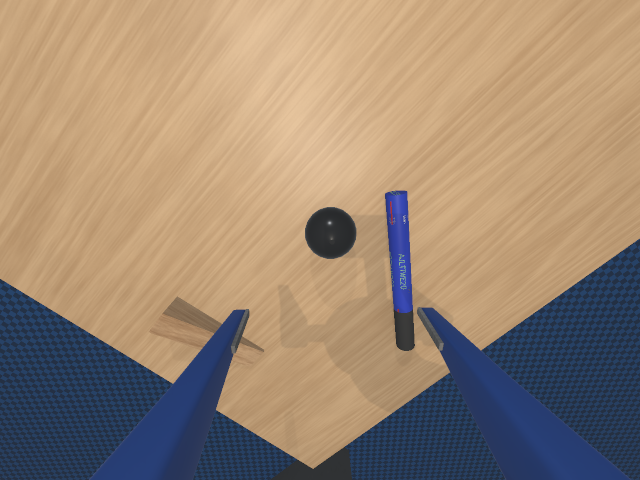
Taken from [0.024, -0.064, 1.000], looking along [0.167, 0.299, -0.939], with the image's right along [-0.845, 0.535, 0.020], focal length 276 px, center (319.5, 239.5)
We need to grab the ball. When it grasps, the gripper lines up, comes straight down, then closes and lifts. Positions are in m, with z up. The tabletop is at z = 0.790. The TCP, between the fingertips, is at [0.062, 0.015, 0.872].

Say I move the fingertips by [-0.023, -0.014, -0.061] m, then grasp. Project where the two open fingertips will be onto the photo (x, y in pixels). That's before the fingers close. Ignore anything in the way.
[281, 234] and [407, 233]

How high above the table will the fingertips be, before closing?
0.022 m

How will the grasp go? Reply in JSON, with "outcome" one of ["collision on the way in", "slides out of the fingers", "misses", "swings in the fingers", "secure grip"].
{"outcome": "secure grip"}

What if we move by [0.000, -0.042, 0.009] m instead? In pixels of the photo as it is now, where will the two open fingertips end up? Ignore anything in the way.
[189, 258] and [384, 256]

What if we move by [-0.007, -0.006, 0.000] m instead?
[253, 298] and [423, 296]

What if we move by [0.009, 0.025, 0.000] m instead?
[263, 349] and [421, 347]

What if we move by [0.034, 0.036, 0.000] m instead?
[241, 381] and [392, 378]
